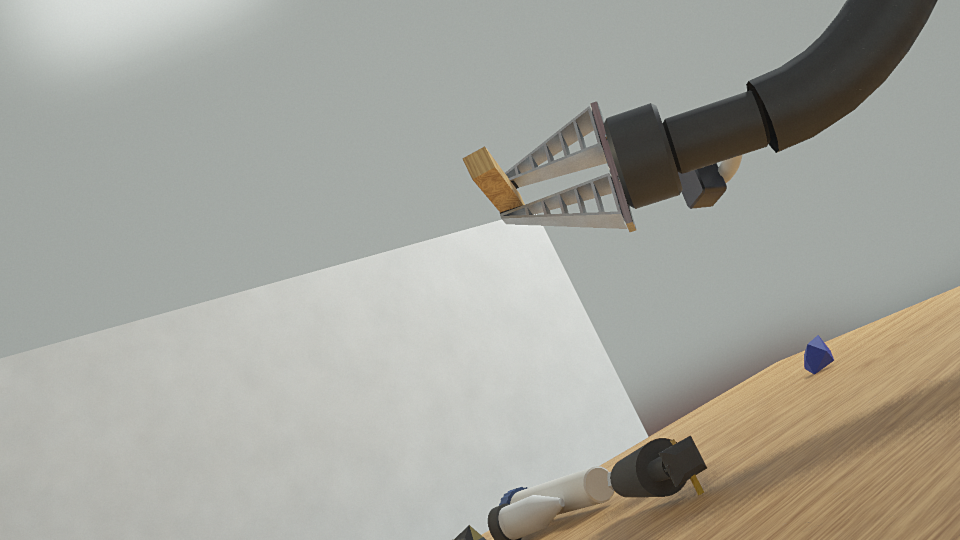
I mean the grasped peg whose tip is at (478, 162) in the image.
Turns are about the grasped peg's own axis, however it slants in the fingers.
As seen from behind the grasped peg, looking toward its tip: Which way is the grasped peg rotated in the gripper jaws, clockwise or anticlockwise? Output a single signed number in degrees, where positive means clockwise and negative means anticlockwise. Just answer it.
11
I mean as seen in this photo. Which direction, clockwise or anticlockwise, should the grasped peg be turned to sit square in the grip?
clockwise
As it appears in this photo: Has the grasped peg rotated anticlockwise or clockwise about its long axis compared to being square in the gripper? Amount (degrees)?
11 degrees anticlockwise
